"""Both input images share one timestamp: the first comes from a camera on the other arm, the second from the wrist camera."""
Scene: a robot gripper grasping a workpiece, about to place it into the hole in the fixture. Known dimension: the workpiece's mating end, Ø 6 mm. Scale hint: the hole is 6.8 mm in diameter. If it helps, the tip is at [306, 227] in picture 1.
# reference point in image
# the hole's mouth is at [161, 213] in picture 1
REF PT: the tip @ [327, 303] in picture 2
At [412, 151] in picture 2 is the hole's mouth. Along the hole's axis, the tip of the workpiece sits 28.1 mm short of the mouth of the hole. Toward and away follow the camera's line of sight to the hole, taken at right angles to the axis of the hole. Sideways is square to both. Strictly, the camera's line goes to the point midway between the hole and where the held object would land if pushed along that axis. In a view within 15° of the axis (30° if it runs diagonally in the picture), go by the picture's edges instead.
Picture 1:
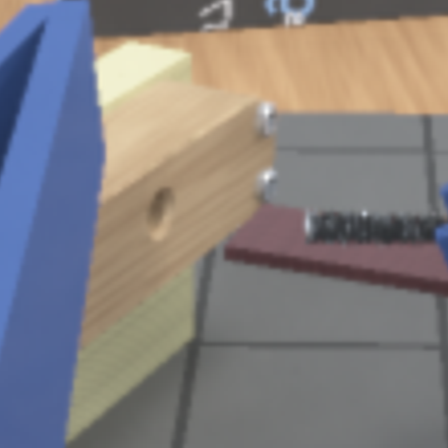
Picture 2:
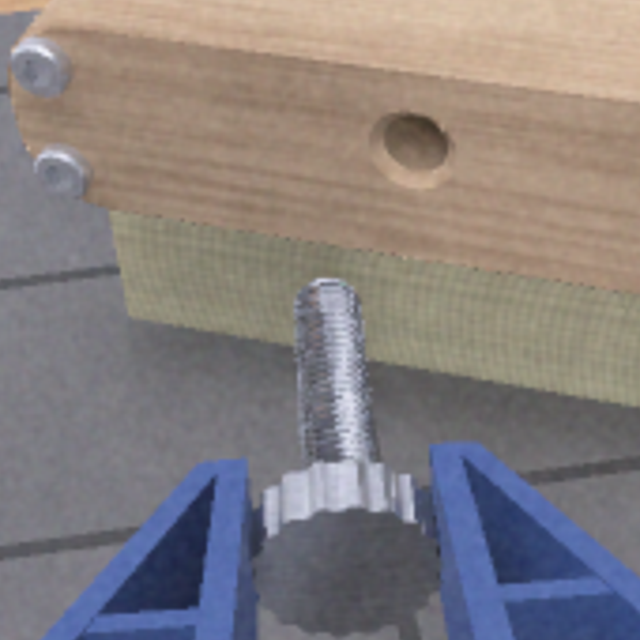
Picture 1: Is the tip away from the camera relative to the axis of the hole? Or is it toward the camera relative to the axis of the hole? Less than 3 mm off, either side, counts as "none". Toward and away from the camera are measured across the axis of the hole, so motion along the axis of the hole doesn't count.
none

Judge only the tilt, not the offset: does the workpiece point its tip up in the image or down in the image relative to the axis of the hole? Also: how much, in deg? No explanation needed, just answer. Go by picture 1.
down, 10.8 deg

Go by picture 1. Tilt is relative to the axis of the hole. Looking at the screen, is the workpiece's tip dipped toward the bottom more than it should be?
Yes

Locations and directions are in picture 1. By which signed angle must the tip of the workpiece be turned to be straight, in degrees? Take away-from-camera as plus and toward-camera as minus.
+18.0°

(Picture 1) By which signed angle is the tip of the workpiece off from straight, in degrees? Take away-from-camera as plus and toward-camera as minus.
-18.0°
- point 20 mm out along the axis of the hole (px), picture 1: [263, 236]
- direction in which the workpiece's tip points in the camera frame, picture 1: [-1.00, -0.01, 0.08]
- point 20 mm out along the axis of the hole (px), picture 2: [353, 274]
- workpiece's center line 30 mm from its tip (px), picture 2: [346, 559]
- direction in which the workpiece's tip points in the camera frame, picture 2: [-0.07, -0.67, 0.74]
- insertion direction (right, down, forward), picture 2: [0.29, -0.67, 0.68]
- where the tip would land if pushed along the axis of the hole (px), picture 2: [415, 124]
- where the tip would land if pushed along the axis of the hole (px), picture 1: [162, 195]
